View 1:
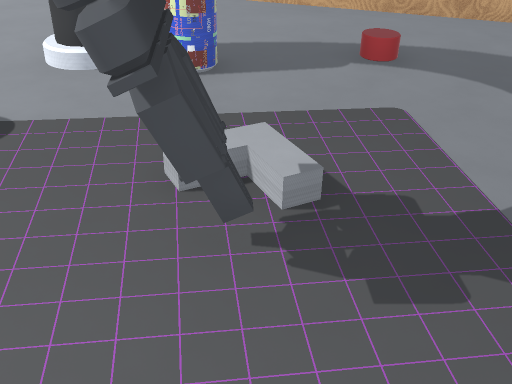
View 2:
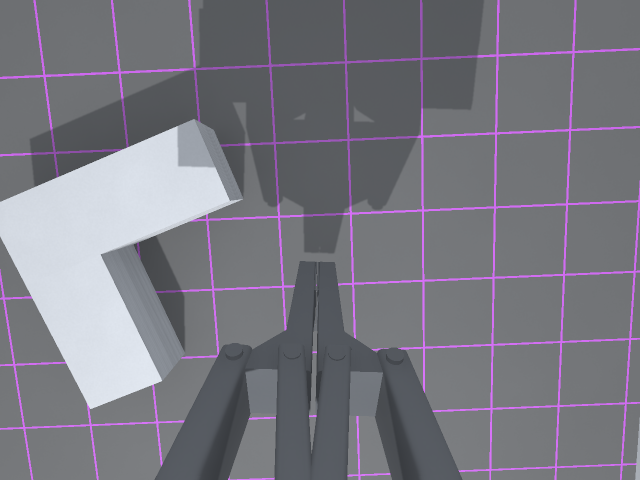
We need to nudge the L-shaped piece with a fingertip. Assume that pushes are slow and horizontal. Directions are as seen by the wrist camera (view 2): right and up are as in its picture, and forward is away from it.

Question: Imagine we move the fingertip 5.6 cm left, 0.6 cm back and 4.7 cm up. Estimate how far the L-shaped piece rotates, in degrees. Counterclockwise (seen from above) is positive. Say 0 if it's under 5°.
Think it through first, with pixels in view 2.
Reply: The push goes from [316, 282] to [159, 153].
In view 2, it goes mostly left.
The center of mass is at [120, 251]. Projected to the push's height, it's at [109, 254].
The push's line passes above the center of mass.
Pushing left, above the center of mass, turns it counterclockwise.
Answer: 33
